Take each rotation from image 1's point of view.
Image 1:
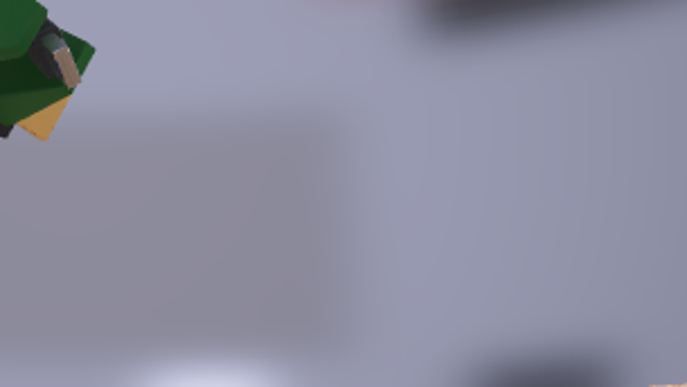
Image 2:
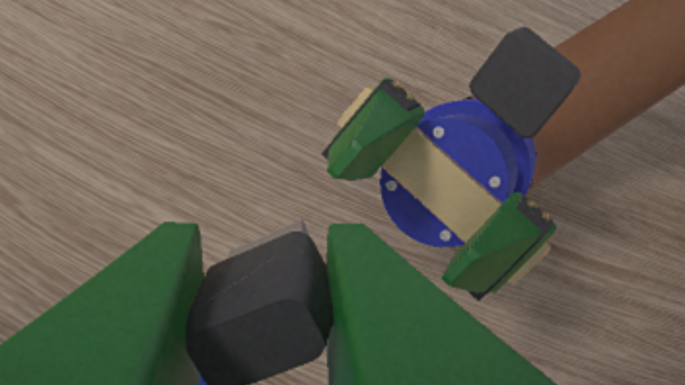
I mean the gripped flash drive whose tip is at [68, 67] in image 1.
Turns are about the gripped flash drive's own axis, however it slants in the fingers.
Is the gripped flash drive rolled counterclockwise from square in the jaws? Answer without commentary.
no
